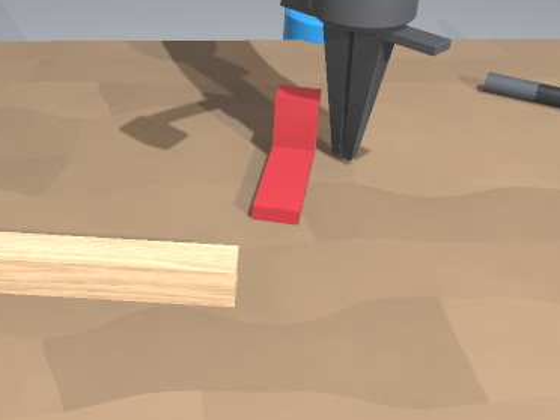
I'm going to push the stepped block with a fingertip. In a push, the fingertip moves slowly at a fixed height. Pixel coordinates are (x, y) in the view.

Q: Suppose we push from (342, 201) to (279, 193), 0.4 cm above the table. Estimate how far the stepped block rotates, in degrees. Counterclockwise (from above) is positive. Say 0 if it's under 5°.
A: -25
